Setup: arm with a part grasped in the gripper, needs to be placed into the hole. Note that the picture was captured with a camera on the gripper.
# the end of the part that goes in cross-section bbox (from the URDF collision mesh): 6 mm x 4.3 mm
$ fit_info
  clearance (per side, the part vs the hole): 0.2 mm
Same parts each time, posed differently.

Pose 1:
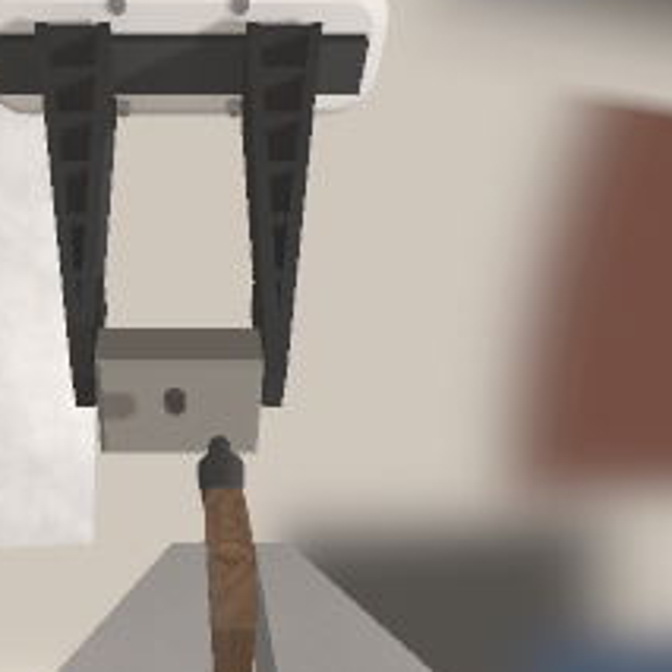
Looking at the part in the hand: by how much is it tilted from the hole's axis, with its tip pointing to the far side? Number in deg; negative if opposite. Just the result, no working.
0
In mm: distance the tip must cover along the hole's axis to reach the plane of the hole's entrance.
17.4 mm

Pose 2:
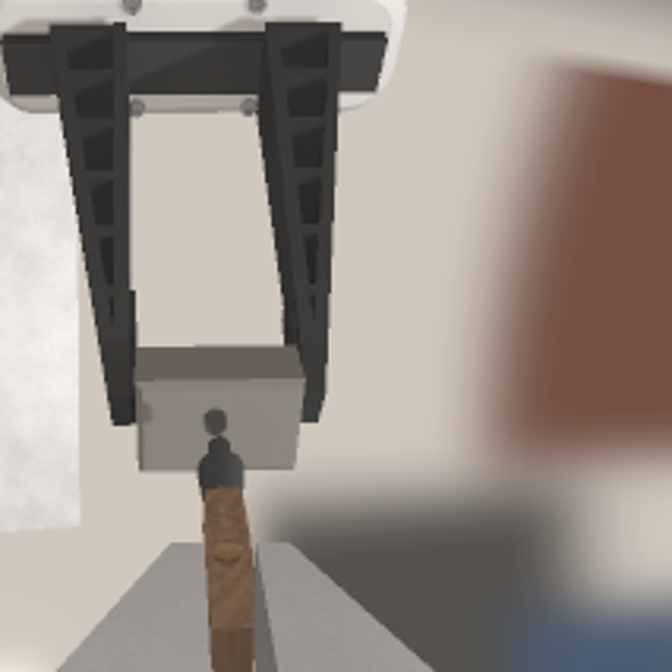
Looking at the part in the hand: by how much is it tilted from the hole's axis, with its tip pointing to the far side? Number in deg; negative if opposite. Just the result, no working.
2
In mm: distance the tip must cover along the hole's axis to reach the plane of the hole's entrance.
13.7 mm

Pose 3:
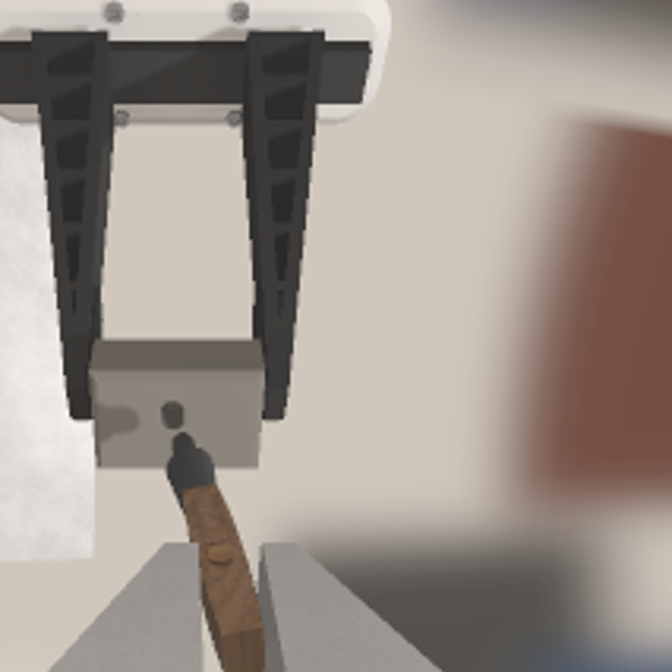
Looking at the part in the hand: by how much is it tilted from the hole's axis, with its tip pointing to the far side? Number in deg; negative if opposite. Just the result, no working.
-3
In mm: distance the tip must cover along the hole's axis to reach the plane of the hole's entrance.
10.2 mm

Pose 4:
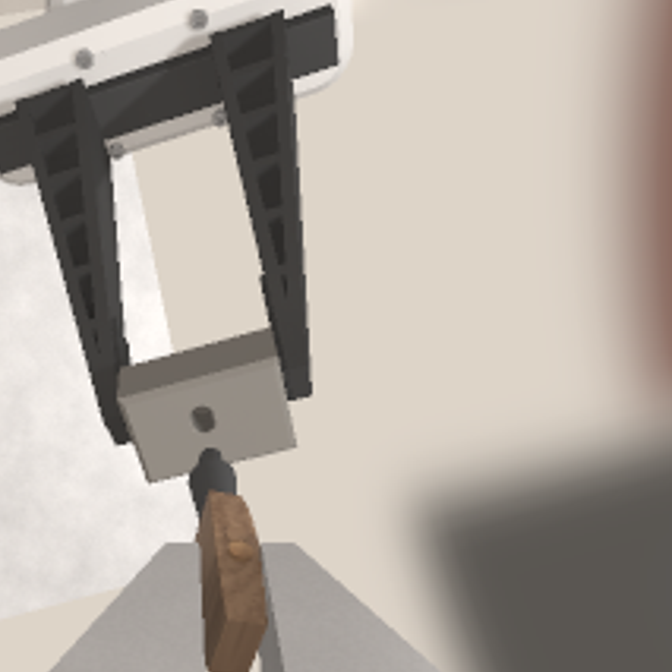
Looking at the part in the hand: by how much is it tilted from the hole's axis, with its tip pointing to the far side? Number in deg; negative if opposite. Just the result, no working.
2
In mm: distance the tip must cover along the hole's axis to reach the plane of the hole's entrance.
17.7 mm

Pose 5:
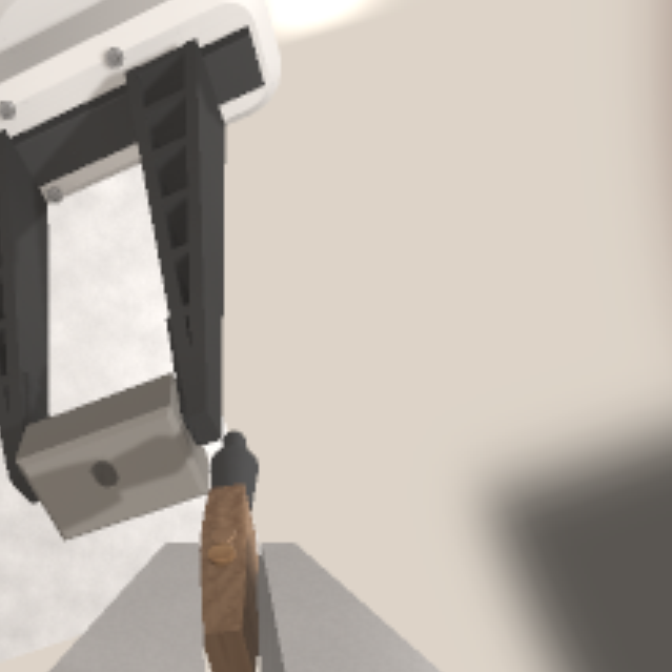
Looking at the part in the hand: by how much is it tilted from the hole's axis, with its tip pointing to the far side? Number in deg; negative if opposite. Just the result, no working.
-4
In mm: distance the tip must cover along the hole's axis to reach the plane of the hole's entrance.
5.5 mm

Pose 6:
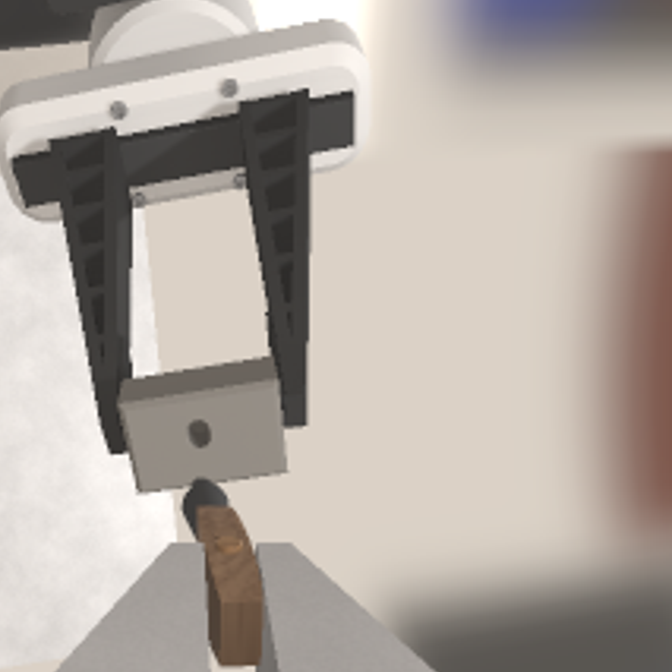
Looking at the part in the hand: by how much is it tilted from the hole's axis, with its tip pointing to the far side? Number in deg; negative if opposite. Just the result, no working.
6
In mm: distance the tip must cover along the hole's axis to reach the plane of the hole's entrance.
19.6 mm

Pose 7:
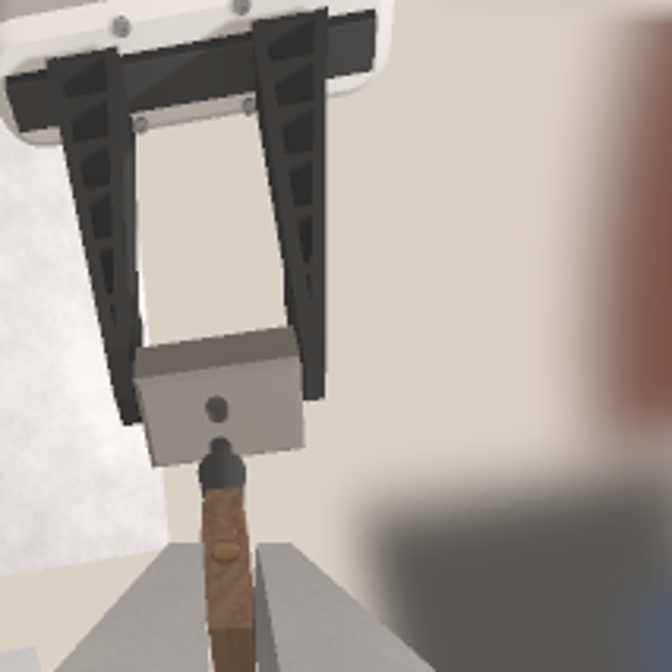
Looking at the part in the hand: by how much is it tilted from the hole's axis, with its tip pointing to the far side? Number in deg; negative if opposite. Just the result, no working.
0
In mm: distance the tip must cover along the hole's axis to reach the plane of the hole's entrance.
18.2 mm

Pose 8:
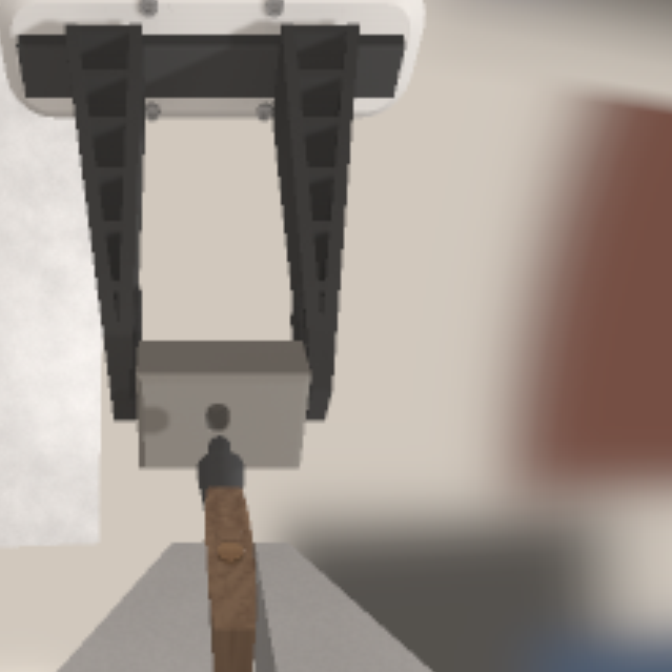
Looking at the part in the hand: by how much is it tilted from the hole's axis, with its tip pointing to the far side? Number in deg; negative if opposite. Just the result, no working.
0
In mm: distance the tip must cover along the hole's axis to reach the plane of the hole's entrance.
10.9 mm
